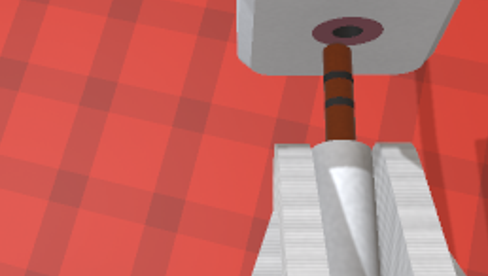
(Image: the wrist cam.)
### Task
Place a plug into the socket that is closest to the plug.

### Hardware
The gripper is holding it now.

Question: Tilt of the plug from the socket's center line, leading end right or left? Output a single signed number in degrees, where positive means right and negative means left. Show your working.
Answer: Leading end at (336, 47)
20 mm back along its center line: (343, 203)
If it were straight, that would be at (348, 211)
The difference has a component of 4.1 px left
At about 9.07 px/mm, that's 4.1 / 9.07 = 0.5 mm
Its tail end leans asin(0.5 / 20) = 1° that way, so its leading end points right
=> 1

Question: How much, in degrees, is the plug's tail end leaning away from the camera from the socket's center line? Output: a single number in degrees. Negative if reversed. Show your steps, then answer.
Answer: If it were straight, the plug would be seen about 67° from end-on
It's seen about 59° from end-on
Its tail end leans 67 - 59 = 8° toward the camera, so its leading end points away from the camera
=> -8

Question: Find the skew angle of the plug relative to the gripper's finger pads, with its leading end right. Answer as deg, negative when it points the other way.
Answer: 2
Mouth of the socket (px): (347, 31)
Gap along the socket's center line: 2.1 mm
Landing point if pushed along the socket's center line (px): (335, 31)
